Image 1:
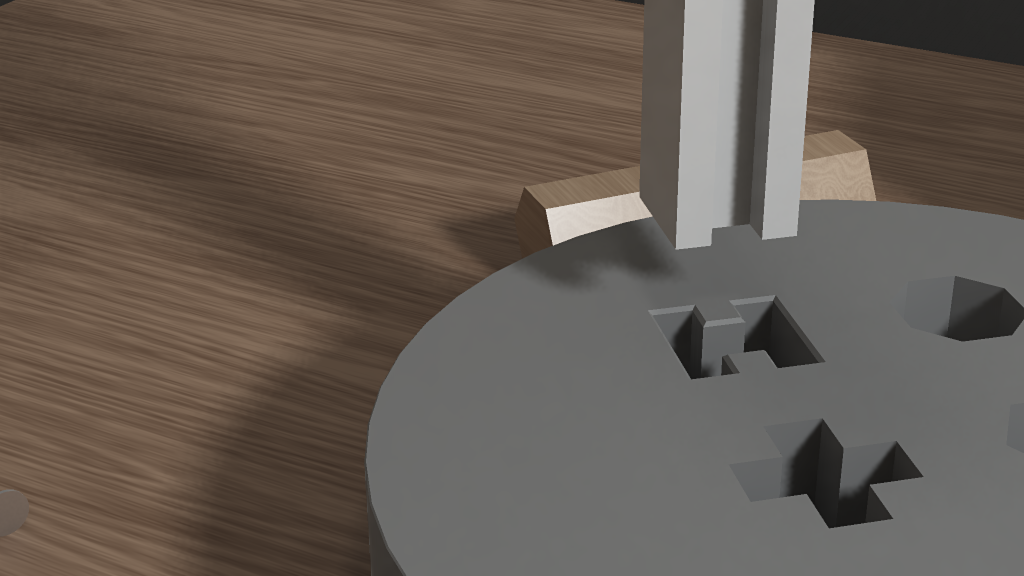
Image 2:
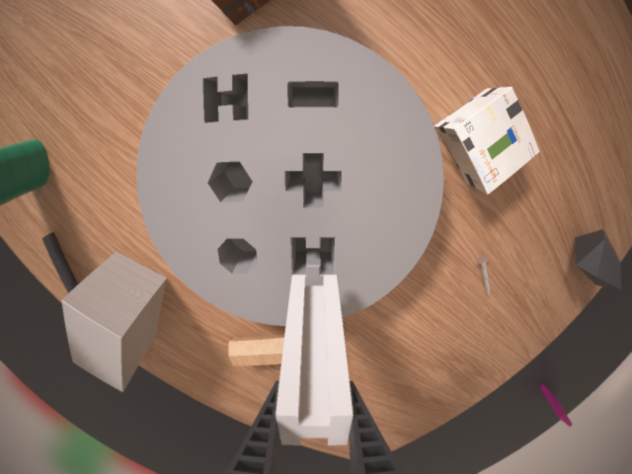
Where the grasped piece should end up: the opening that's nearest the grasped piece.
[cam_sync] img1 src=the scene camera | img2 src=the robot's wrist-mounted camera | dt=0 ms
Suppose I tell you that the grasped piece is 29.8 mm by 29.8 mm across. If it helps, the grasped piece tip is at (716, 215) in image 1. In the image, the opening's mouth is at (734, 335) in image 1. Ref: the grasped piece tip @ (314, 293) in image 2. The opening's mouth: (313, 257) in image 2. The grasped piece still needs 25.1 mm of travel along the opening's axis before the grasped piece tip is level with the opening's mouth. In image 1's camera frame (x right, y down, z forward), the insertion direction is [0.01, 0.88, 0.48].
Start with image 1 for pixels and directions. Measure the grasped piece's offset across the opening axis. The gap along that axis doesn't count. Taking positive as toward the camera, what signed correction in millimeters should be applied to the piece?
+14 mm

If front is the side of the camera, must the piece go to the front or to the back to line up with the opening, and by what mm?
To the front, 14 mm.

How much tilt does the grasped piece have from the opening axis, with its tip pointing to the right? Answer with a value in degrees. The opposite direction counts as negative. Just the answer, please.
0

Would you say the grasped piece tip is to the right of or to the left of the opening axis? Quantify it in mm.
Left, 6 mm

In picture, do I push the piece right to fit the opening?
Yes
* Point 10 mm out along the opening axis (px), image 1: (736, 299)
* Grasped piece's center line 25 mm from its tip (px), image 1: (720, 119)
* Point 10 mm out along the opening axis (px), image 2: (313, 264)
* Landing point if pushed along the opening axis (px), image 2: (314, 274)
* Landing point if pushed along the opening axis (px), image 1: (711, 306)

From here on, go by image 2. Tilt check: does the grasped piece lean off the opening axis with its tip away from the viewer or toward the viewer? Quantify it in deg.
Toward, 1 deg
